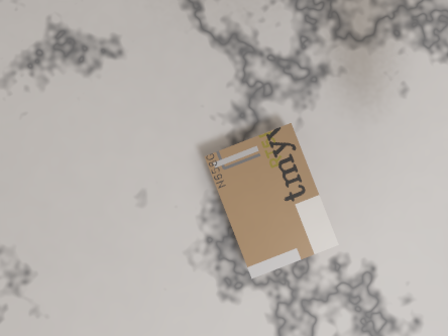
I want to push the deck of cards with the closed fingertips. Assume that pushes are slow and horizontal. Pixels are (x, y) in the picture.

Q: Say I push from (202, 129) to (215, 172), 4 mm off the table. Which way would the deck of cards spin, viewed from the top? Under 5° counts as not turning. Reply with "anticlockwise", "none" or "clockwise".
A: anticlockwise
